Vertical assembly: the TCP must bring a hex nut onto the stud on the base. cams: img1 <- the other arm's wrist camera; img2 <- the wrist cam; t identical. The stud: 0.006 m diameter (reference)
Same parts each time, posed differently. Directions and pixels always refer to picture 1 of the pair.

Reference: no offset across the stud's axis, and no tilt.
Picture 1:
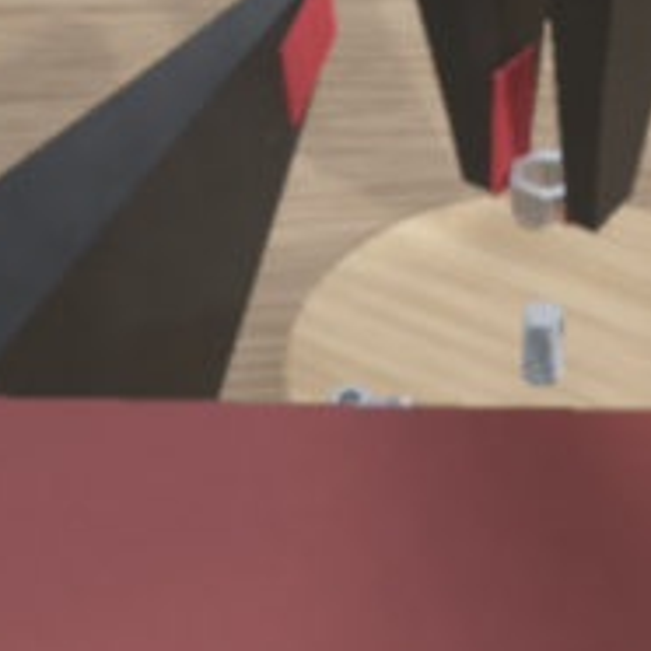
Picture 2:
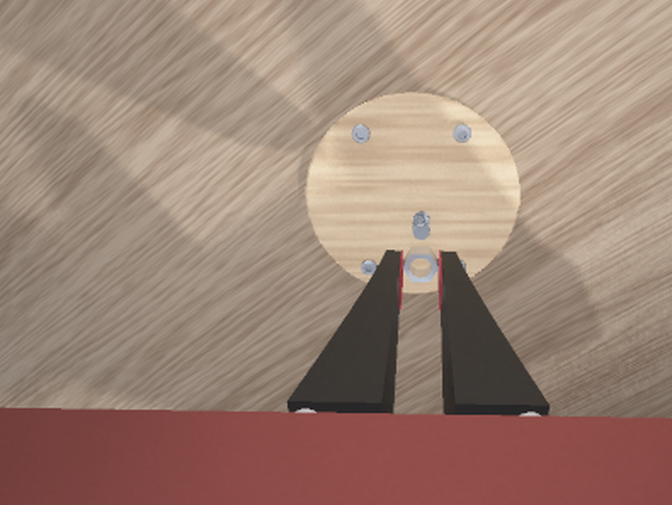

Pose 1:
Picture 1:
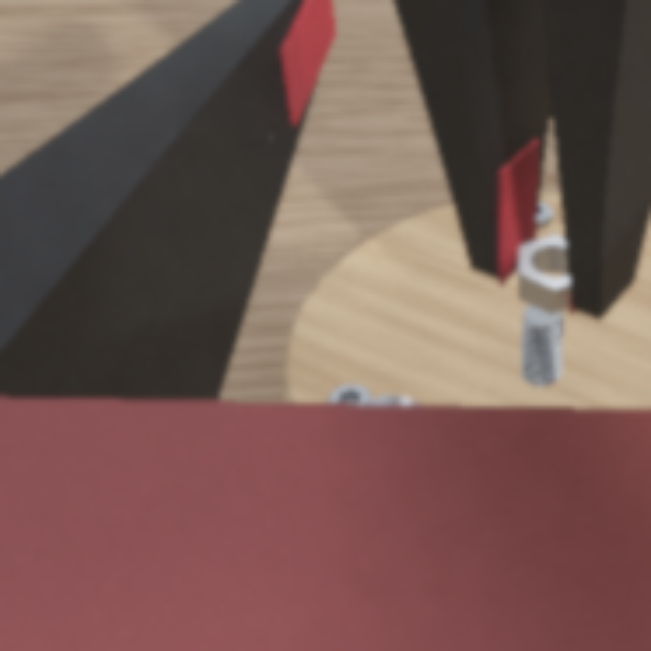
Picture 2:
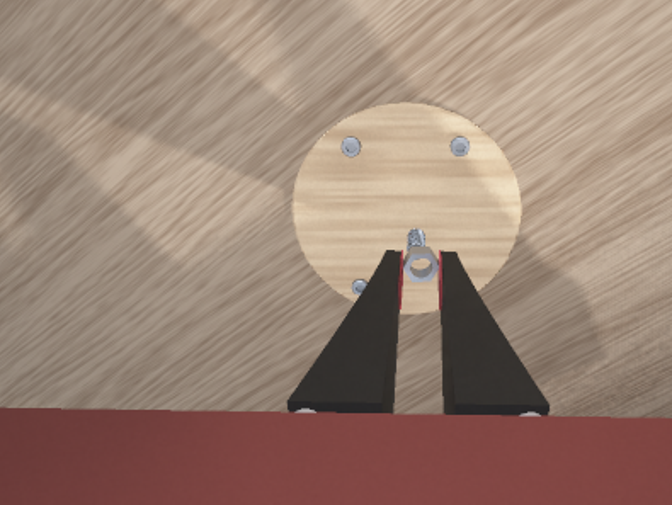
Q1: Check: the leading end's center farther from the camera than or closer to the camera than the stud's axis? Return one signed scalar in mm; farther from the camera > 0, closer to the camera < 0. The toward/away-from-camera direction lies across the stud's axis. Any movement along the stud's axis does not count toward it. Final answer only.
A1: -0.7
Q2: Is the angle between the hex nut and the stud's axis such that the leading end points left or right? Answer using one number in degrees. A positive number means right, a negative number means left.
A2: -3.1
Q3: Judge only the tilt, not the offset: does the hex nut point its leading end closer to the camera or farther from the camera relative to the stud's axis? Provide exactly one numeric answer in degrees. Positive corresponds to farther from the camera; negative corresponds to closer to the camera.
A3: 1.9
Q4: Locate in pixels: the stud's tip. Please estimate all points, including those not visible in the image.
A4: (543, 313)
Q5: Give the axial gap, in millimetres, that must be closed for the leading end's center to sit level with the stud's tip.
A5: 5.2 mm

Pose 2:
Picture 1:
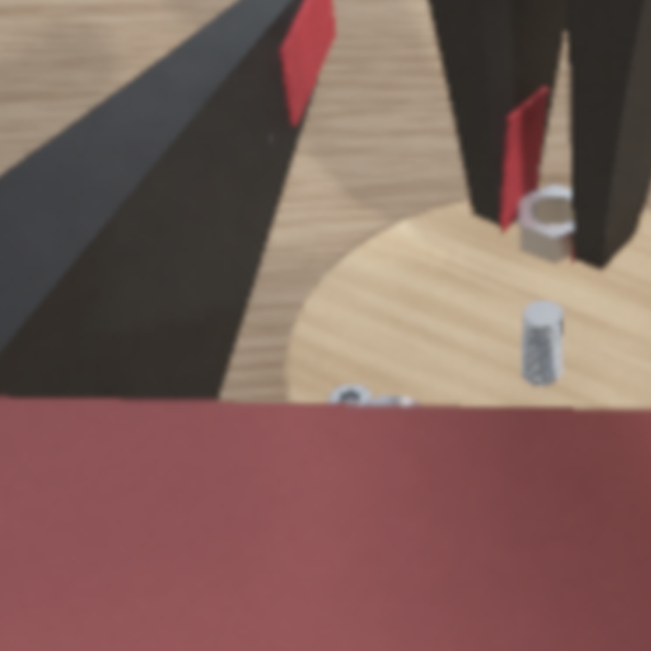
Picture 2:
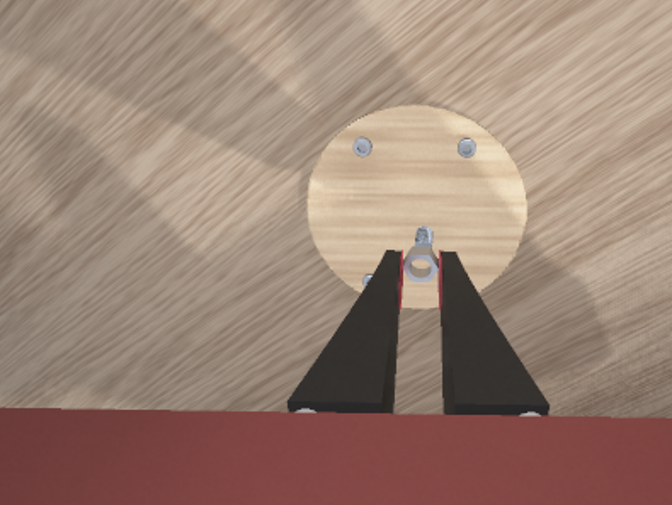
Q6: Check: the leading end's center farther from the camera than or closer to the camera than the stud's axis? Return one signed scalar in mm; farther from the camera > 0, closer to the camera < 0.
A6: 2.2
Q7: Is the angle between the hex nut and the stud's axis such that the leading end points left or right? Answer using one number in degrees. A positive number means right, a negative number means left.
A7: 2.2
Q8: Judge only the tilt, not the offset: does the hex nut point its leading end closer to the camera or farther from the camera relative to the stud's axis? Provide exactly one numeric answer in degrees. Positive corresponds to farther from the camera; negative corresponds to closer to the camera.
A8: 1.8
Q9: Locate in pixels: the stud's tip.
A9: (543, 313)
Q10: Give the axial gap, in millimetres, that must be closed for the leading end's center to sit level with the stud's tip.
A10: 11.9 mm
